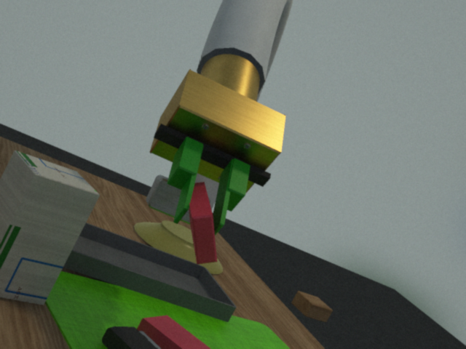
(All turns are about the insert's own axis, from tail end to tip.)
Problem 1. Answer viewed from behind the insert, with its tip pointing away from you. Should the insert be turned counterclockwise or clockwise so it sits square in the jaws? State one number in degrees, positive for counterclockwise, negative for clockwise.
+32
